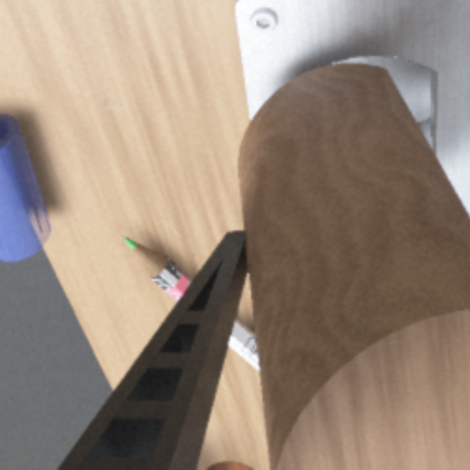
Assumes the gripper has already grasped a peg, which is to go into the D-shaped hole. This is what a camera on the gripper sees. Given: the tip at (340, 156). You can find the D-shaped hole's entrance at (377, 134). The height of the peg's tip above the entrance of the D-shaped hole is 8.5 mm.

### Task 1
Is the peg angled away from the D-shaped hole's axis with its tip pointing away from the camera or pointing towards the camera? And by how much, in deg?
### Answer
Away, 16.4 degrees
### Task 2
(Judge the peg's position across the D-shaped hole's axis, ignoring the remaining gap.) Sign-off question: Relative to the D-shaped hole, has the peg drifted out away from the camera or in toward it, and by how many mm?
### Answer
In toward the camera, 1.6 mm
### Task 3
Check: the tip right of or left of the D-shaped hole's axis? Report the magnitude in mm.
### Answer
Left, 7.4 mm
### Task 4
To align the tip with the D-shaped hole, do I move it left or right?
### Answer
Right
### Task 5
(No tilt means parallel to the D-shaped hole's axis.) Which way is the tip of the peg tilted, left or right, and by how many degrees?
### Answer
Left, 14.4 degrees
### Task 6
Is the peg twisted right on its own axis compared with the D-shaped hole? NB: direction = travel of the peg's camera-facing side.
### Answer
No
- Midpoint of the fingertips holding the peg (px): (365, 248)
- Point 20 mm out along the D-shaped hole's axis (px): (373, 210)
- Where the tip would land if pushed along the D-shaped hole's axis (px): (344, 126)
